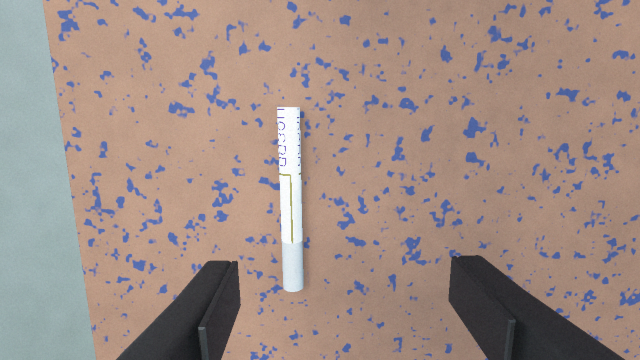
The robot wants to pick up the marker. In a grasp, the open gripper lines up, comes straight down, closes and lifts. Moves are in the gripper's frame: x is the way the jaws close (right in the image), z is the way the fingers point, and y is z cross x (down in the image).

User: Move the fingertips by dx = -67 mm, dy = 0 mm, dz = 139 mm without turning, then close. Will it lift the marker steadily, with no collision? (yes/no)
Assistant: no

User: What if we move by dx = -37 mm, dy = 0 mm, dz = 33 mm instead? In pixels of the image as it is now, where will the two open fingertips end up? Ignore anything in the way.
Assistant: (174, 247) and (341, 244)

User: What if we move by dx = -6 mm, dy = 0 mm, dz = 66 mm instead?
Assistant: (253, 221) and (392, 219)

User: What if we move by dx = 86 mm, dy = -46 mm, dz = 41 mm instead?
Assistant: (443, 139) and (609, 137)

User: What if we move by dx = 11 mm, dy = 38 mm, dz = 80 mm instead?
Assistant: (288, 272) and (412, 269)

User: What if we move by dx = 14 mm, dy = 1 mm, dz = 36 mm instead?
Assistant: (285, 244) and (449, 241)
